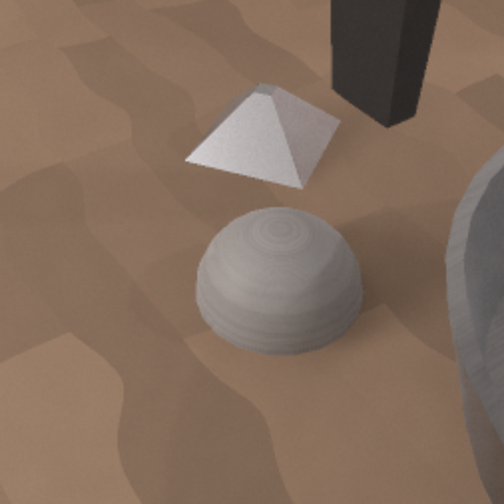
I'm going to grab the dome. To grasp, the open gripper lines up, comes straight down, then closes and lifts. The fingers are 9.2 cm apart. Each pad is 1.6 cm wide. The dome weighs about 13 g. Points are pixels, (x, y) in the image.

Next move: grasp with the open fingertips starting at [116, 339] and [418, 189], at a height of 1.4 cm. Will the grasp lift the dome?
No.
